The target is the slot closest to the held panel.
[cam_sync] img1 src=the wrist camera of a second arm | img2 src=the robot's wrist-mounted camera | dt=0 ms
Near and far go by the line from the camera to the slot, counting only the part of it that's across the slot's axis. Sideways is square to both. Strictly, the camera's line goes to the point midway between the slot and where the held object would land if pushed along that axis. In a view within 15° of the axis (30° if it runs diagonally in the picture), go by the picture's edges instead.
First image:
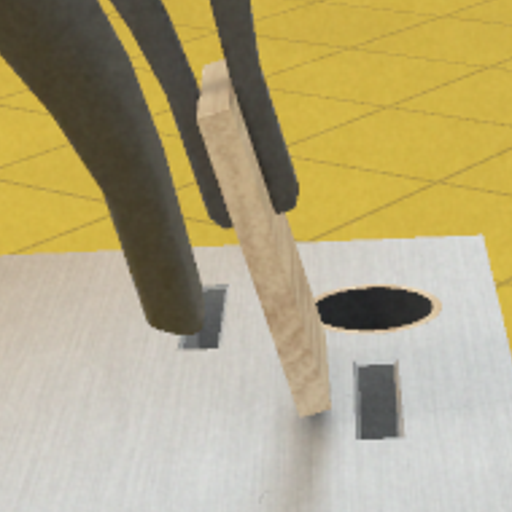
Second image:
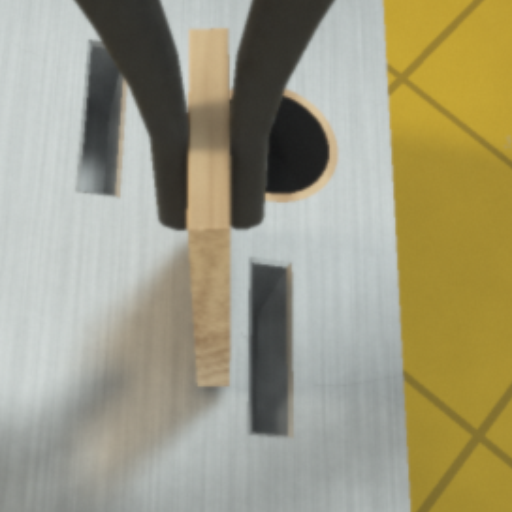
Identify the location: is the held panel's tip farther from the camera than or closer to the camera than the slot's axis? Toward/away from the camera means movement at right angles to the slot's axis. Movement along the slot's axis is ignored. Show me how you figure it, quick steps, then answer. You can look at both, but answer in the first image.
The first image: leading end at (313, 376), slot at (377, 397)
The second image: leading end at (213, 302), slot at (270, 344)
Let g be the gap along the axis, d the offset away from the first image's camera, and s the offset to the right in the first image
s ≈ -8.2 mm
In the first image it looks 3.2 mm out along the axis: 0.92 g + 0.4 d + 0.01 s = 3.2
In the second image it looks 0.6 mm out along the axis: 0.49 g + 0.75 d + 0.44 s = 0.6
Solving: g = 1.6 mm, d = 4.6 mm
Answer: Farther

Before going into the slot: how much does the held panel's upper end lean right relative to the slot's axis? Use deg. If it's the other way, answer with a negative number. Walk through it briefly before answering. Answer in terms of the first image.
Leading end at (313, 376)
30 mm back along its center line: (242, 165)
If it were straight, that would be at (299, 154)
The difference has a component of 57.2 px left
At about 8.06 px/mm, that's 57.2 / 8.06 = 7.1 mm
Its upper end leans asin(7.1 / 30) = 14° that way, so its leading end points right
Answer: -14

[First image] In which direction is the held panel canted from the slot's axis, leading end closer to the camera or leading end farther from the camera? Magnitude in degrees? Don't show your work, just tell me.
1° farther

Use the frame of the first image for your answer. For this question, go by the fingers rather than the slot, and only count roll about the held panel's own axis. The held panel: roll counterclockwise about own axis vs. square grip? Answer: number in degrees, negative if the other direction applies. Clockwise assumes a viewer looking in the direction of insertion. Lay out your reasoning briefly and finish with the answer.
Across its leading end, its midline runs from (298, 380) to (329, 371)
Square in the fingers, that would run from (298, 380) to (329, 371)
So it's rolled about 0°
Answer: 0

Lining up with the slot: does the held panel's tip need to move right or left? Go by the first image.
Right

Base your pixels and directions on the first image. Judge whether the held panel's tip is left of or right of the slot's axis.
Left

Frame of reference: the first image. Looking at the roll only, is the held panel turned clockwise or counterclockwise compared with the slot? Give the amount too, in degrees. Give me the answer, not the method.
1° counterclockwise

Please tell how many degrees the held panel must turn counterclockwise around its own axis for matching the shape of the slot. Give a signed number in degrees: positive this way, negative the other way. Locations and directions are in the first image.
-1
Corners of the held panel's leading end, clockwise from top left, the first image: (297, 345), (326, 336), (331, 409), (300, 418)
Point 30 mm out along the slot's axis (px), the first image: (367, 174)
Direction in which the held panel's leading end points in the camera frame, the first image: [0.25, 0.84, 0.48]
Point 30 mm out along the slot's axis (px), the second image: (344, 232)
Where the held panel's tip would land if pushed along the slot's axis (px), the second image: (210, 307)
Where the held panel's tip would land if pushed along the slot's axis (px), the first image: (314, 386)
